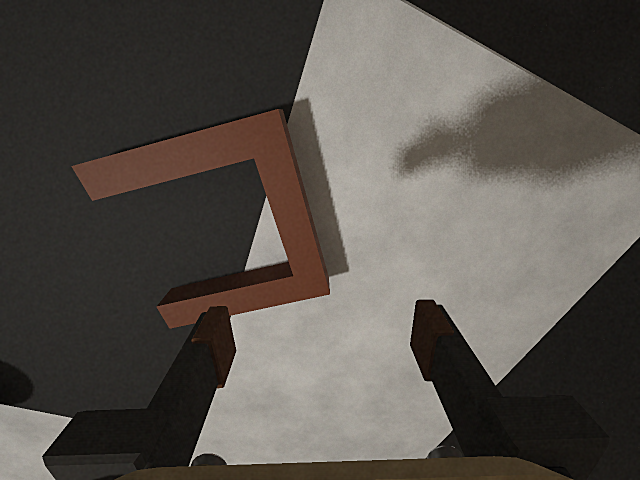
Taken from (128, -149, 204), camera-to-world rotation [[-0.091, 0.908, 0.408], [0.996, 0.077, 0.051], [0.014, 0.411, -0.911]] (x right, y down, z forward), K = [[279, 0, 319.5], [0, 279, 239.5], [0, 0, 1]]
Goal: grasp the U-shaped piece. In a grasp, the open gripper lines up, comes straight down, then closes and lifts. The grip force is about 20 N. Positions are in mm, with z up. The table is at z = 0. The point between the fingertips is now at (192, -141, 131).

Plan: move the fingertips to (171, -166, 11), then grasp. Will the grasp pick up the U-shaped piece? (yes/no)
yes

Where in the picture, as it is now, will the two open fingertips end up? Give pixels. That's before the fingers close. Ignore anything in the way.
(242, 180) and (330, 177)
